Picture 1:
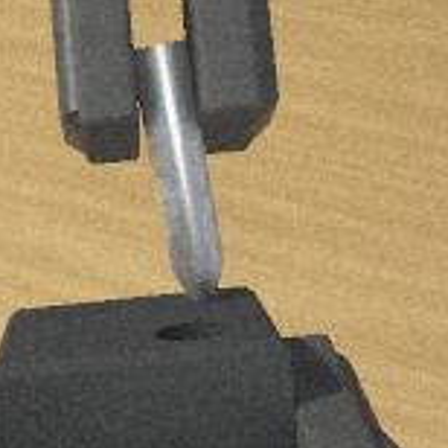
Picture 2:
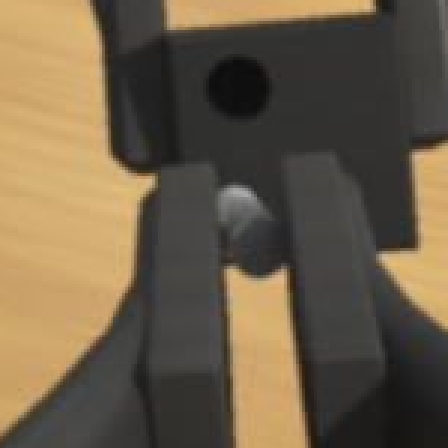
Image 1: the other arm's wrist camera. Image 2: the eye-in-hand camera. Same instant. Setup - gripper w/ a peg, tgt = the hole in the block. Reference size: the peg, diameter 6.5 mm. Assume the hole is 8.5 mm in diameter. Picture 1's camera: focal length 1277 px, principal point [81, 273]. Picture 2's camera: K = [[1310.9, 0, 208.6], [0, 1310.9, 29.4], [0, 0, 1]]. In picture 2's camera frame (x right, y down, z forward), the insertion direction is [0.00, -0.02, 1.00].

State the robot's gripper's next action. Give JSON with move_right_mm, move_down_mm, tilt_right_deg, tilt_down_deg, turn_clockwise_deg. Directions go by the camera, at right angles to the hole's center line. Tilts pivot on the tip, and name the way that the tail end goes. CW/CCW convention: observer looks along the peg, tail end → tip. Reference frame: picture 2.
{"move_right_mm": 1.0, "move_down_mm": -15.3, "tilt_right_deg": -5, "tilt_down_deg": 1, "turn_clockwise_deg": 0}
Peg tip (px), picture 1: [203, 297]
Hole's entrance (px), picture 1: [192, 331]
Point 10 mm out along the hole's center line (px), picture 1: [184, 239]
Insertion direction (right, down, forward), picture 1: [0.11, 0.98, 0.17]
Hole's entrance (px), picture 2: [238, 88]
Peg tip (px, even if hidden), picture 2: [230, 208]
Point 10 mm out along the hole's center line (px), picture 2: [240, 93]
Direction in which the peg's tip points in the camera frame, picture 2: [-0.08, 0.00, 1.00]
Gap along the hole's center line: 0 mm
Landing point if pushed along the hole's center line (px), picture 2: [230, 207]
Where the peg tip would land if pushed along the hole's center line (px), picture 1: [203, 300]

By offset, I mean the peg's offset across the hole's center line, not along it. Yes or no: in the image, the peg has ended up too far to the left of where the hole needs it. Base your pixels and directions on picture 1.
No

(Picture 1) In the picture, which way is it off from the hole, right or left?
right
